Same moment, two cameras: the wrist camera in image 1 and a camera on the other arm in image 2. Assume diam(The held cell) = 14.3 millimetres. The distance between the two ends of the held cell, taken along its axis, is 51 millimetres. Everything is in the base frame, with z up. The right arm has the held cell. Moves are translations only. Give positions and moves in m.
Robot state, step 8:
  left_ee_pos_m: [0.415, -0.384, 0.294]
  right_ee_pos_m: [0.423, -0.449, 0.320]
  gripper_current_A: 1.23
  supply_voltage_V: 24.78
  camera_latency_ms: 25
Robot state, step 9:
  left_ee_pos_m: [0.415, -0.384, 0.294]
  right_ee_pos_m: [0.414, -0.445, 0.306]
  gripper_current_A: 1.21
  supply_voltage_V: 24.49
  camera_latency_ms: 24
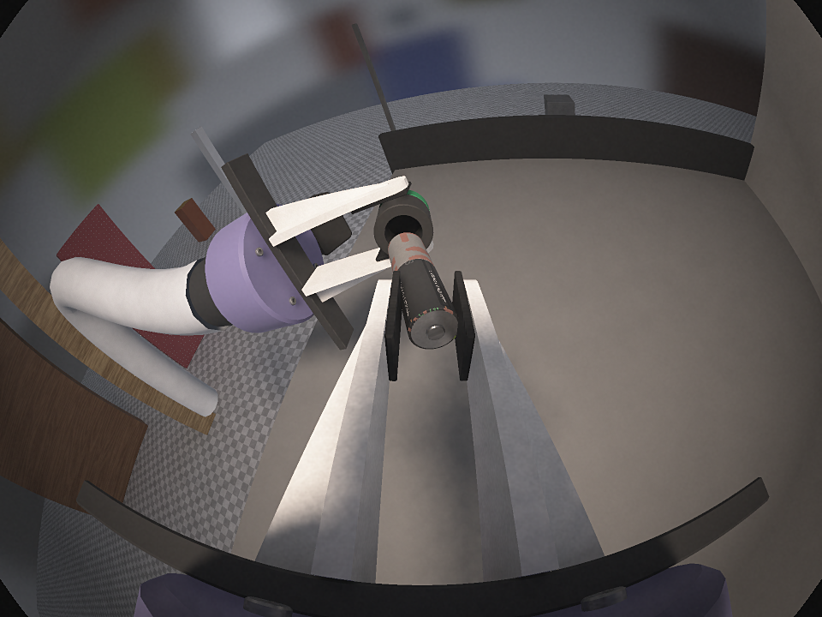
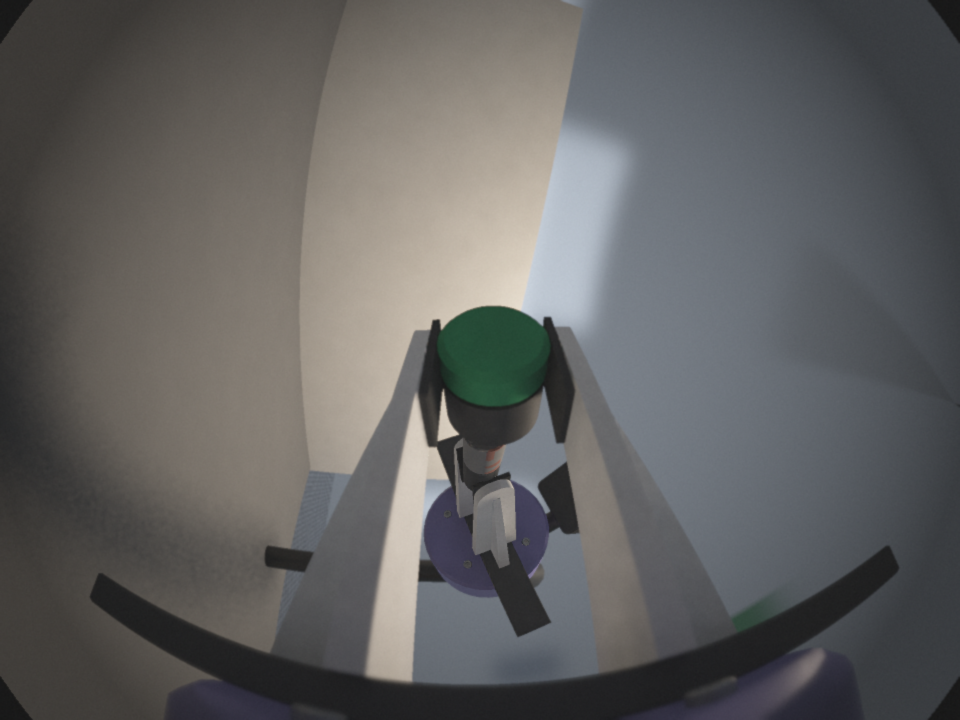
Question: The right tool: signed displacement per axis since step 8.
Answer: [-0.009, 0.004, -0.014]
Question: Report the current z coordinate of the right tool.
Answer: 0.306 m
